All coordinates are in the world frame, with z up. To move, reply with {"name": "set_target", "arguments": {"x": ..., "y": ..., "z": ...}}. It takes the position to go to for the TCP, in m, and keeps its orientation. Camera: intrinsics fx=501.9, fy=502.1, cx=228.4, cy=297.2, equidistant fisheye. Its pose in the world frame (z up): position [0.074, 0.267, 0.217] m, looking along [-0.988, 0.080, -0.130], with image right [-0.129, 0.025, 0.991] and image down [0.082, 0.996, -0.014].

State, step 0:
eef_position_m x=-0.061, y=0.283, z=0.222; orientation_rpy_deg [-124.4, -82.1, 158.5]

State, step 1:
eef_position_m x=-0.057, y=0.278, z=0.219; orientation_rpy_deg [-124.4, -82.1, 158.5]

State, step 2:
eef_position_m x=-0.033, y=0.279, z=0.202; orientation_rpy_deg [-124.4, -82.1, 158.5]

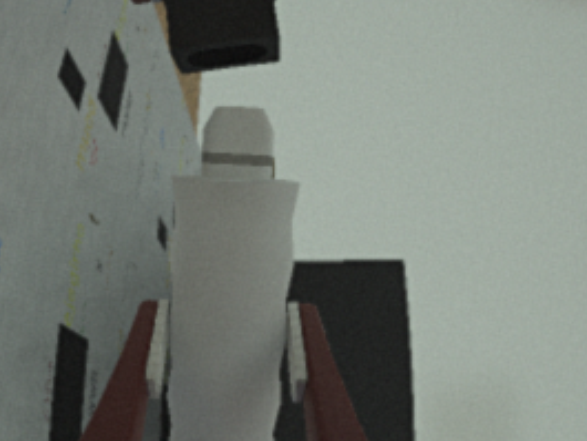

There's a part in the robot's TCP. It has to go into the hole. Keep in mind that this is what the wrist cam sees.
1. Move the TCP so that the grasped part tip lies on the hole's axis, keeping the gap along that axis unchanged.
{"name": "set_target", "arguments": {"x": -0.032, "y": 0.279, "z": 0.201}}

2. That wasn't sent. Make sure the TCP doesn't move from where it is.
{"name": "set_target", "arguments": {"x": -0.033, "y": 0.279, "z": 0.202}}

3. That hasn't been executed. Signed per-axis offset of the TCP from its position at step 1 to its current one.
x=0.024, y=0.001, z=-0.017
